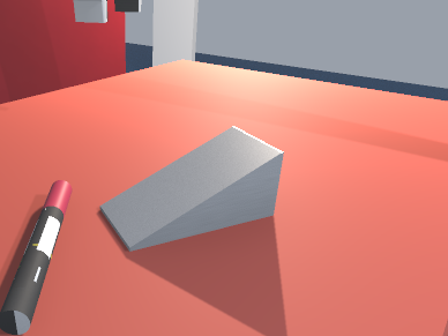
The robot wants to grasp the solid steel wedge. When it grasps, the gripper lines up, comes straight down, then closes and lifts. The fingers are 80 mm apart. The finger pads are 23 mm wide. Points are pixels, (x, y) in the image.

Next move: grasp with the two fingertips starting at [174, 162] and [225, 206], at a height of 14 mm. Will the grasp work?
No.
